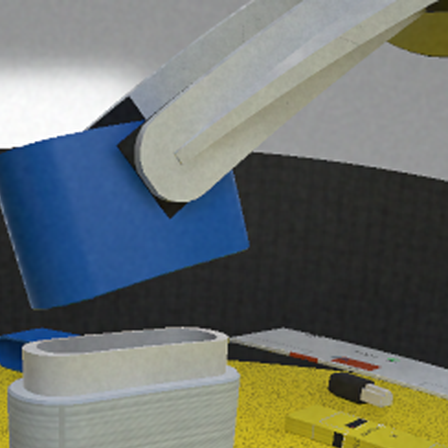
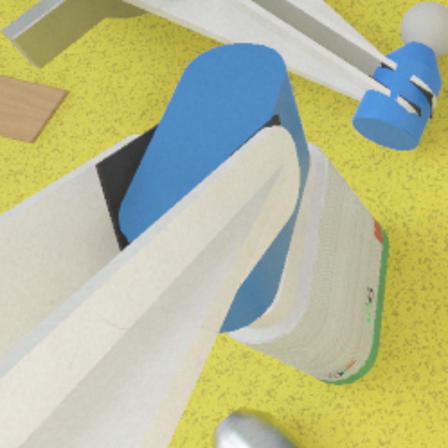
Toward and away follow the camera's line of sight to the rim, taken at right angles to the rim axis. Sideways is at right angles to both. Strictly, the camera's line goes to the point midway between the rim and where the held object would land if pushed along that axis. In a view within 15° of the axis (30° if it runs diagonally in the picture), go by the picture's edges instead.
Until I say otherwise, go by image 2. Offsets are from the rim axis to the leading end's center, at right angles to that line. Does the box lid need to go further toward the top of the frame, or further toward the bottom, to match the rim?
Further toward the top
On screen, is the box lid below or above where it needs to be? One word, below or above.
below
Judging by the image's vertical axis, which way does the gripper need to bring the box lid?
Up
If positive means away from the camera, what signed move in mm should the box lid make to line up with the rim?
+6.1 mm
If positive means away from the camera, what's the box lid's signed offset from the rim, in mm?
-6.1 mm
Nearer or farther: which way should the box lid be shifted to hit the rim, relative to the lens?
Farther
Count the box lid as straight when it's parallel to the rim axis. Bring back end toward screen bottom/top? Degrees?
Toward screen bottom, 15.6°
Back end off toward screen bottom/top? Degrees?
Toward screen top, 15.6°
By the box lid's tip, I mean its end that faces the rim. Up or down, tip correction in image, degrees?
Up 15.6°
